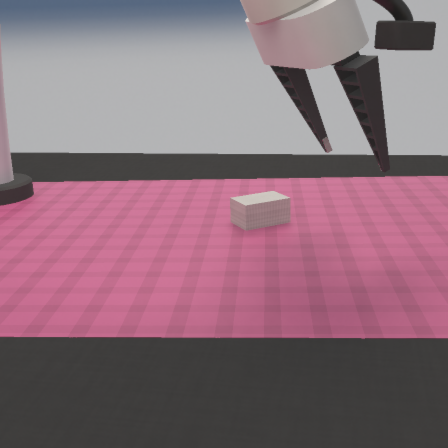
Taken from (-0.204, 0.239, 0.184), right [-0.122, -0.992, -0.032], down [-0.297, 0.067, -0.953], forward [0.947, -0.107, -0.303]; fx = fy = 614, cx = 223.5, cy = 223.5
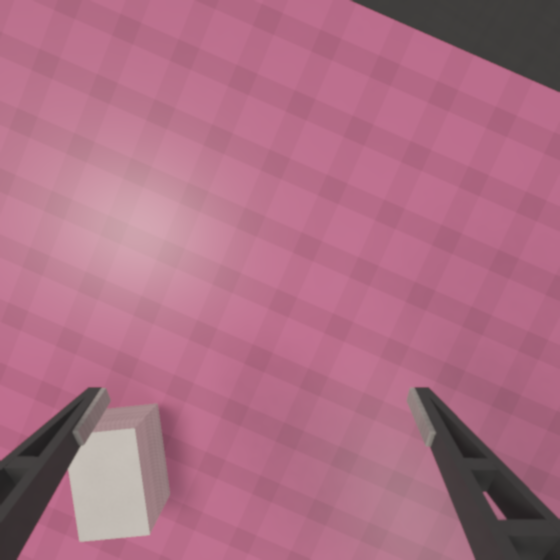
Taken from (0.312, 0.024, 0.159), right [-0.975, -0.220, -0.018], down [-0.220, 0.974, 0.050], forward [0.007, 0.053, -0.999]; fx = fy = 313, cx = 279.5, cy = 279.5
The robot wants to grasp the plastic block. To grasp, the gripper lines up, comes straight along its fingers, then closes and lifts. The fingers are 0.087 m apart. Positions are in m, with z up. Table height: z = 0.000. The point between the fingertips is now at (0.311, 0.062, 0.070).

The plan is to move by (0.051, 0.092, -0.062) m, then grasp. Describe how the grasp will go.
It's held firmly, and lifts cleanly.
